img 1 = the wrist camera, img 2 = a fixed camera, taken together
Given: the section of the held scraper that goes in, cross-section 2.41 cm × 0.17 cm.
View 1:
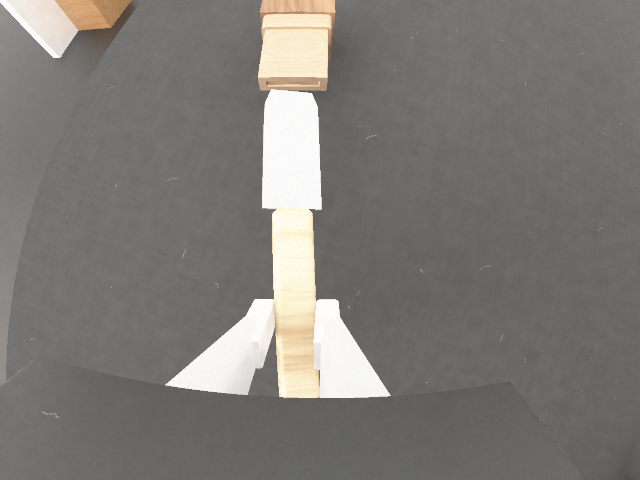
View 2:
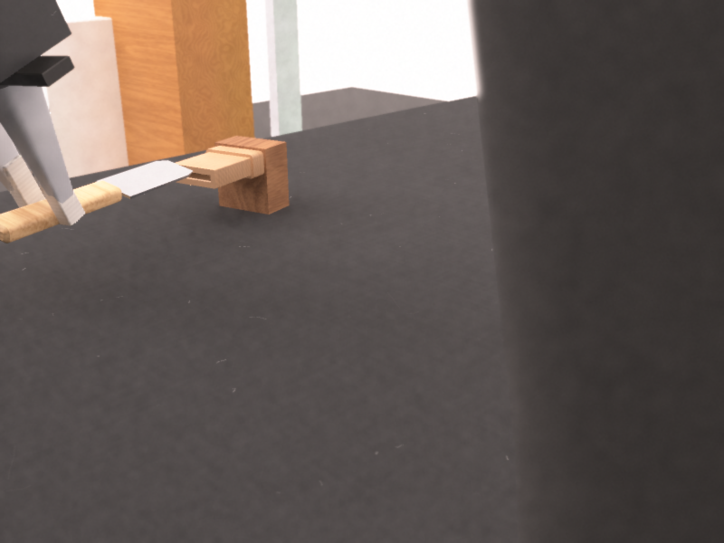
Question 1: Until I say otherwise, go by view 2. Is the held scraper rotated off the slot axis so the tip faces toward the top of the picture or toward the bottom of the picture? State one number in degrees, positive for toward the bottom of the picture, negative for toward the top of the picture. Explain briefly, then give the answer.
Tip at (180, 166)
50 mm back along its center line: (121, 187)
If it were straight, that would be at (118, 186)
The difference has a component of 1.8 px toward the bottom of the picture
At about 1.87 px/mm, that's 1.8 / 1.87 = 1.0 mm
Its rear end leans asin(1.0 / 50) = 1° that way, so its tip points toward the top of the picture
Answer: -1

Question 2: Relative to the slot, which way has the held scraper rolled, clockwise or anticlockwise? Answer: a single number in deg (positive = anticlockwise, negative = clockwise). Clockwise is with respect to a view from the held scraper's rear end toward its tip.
-13

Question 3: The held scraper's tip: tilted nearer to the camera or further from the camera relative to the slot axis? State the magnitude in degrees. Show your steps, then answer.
Tip at (180, 166)
50 mm back along its center line: (121, 187)
If it were straight, that would be at (118, 186)
The difference has a component of 2.8 px nearer to the camera
At about 1.24 px/mm, that's 2.8 / 1.24 = 2.3 mm
Its rear end leans asin(2.3 / 50) = 3° that way, so its tip points further from the camera
Answer: 3° further

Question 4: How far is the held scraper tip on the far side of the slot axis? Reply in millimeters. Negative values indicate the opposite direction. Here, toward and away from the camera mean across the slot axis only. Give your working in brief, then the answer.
View 2: tip at (180, 166), slot at (193, 176)
View 1: tip at (291, 91), slot at (292, 83)
Let g be the gap along the axis, d the offset away from view 2's camera, and s the offset downward in view 2
s ≈ -8.1 mm
In view 2 it looks 5.2 mm out along the axis: 0.7 g + 0.72 d + 0.01 s = 5.2
In view 1 it looks -0.4 mm across the axis (right is positive): -0.91 d + 0.42 s = -0.4
Solving: g = 10.9 mm, d = -3.3 mm
Answer: -3.3

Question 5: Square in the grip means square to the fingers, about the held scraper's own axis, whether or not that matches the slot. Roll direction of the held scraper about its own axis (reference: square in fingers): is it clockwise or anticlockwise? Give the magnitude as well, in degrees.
16° clockwise
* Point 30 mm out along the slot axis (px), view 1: (289, 135)
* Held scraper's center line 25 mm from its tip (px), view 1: (291, 138)
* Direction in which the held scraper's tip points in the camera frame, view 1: [-0.04, -0.99, 0.13]
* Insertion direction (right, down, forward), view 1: [0.01, -0.99, 0.14]
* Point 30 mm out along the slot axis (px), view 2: (159, 187)
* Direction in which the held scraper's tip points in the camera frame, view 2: [0.46, -0.33, 0.82]
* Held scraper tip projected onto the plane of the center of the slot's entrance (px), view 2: (192, 162)
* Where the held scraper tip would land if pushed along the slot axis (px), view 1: (292, 73)

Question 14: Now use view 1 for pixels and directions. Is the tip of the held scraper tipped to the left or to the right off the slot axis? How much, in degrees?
3° left

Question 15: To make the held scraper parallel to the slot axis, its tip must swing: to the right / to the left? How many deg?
3° right
